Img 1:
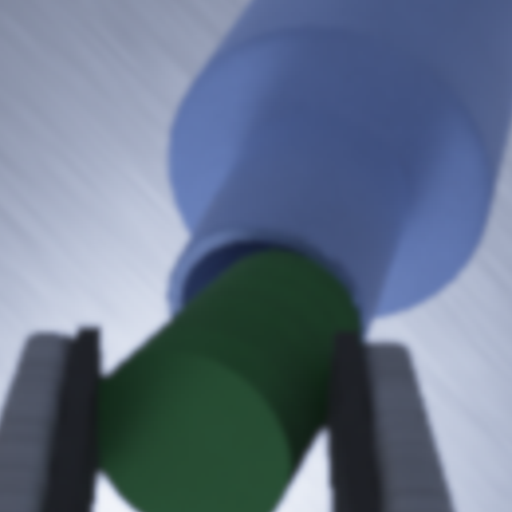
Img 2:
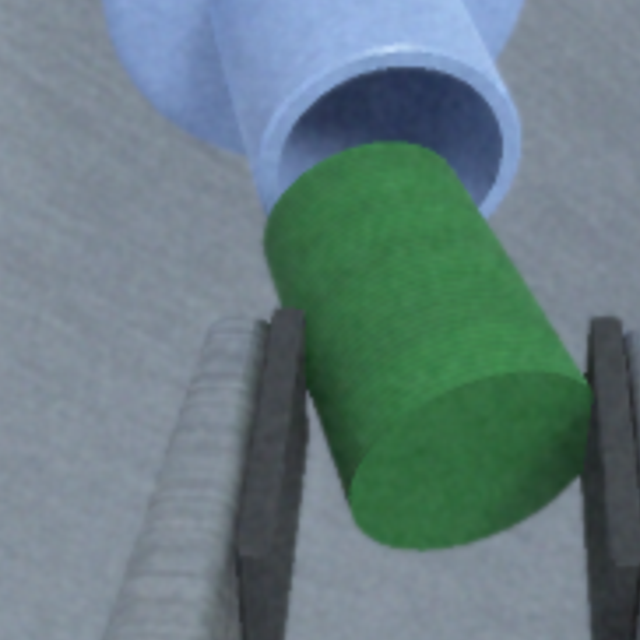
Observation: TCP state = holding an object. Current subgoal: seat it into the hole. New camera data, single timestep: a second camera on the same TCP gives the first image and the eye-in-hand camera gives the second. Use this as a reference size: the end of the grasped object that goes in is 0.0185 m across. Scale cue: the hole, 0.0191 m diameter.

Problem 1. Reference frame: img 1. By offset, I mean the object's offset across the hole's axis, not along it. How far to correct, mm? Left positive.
3 mm
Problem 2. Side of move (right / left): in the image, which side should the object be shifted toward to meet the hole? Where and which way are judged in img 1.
Left
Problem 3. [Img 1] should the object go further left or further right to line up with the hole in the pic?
further left
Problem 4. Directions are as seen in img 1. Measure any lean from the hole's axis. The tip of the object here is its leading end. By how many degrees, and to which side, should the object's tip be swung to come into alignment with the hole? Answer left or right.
8 degrees, left
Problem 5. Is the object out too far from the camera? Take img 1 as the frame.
No
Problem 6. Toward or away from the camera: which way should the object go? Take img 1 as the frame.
Away from the camera
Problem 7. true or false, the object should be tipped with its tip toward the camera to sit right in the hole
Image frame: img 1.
true
